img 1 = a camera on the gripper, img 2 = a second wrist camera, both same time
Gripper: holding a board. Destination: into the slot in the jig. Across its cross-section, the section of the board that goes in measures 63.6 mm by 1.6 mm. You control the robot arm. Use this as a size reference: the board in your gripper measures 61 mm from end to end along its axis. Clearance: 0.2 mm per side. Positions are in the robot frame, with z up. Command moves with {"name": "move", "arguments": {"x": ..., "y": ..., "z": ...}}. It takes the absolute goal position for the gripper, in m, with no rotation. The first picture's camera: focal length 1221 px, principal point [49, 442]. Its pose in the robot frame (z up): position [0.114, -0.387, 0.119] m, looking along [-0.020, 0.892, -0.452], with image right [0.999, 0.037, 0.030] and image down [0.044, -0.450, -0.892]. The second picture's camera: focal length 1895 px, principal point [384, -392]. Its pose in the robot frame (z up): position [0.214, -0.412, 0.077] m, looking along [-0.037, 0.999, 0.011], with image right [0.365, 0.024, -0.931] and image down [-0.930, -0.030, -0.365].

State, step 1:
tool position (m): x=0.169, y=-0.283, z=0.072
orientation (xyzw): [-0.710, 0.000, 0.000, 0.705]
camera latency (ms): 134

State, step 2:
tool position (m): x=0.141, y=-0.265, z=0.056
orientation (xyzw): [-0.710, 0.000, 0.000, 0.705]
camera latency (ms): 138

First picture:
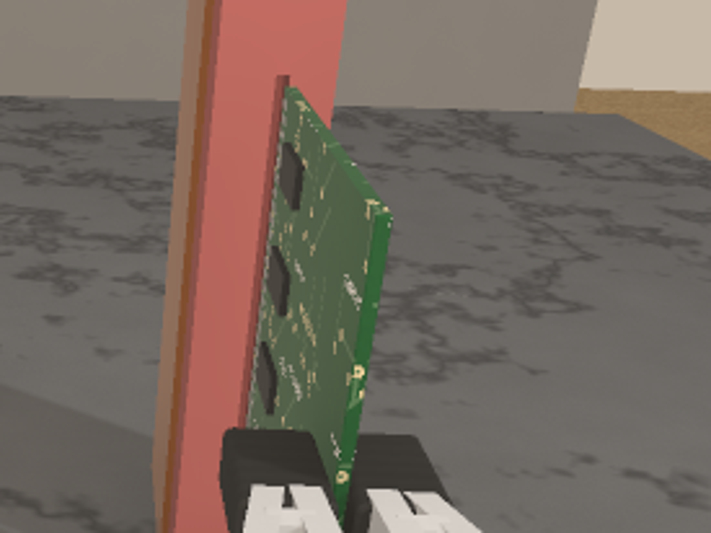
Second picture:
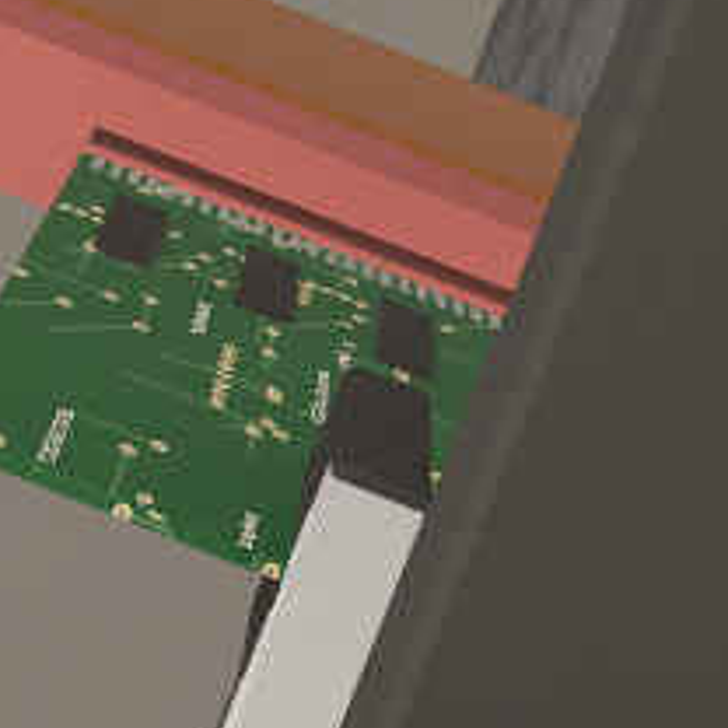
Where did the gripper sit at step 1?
x=0.169, y=-0.283, z=0.072
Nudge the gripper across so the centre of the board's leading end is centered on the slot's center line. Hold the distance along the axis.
{"name": "move", "arguments": {"x": 0.141, "y": -0.265, "z": 0.056}}
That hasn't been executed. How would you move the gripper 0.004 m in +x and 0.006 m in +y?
{"name": "move", "arguments": {"x": 0.145, "y": -0.259, "z": 0.056}}
